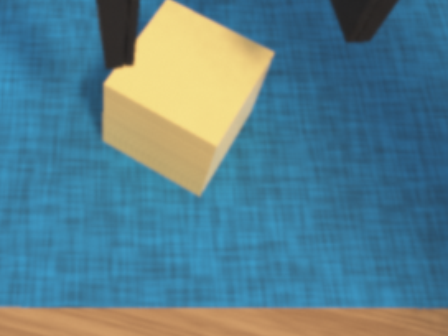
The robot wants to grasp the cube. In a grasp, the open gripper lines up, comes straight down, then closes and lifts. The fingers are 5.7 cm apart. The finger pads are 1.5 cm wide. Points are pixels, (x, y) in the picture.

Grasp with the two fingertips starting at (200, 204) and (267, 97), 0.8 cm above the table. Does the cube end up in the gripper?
Yes.
